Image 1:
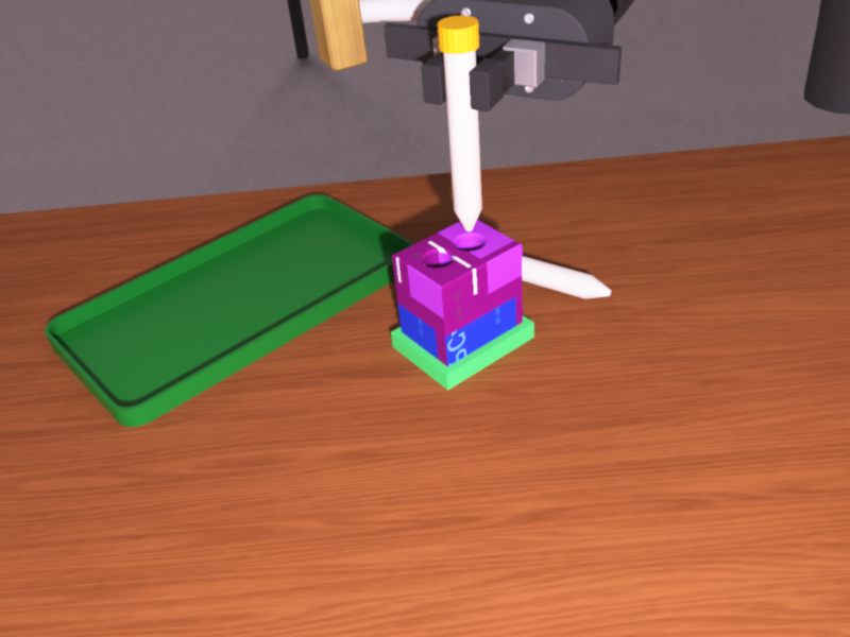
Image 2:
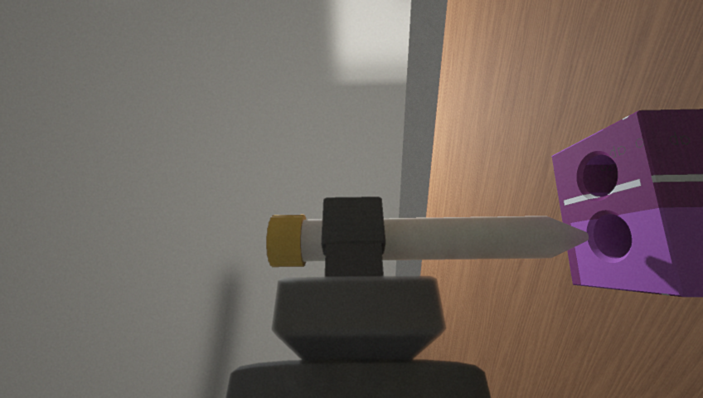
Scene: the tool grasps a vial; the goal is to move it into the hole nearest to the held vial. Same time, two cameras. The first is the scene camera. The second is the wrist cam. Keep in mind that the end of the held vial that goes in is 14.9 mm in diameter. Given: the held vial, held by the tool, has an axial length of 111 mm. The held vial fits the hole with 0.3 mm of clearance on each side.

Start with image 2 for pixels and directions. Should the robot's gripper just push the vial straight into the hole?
Yes. It's lined up and straight, so slide it straight in.
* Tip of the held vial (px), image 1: (469, 229)
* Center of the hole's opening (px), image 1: (469, 241)
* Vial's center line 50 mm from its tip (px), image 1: (464, 144)
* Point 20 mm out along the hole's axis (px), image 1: (467, 209)
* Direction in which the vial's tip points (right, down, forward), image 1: [0.08, 0.78, 0.62]
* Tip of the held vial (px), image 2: (584, 236)
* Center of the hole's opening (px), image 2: (607, 236)
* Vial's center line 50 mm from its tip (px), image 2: (442, 238)
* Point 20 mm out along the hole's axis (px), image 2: (549, 236)
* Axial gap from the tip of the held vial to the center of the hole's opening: 8 mm
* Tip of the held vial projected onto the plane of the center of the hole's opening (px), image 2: (607, 236)
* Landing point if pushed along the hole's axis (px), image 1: (469, 241)
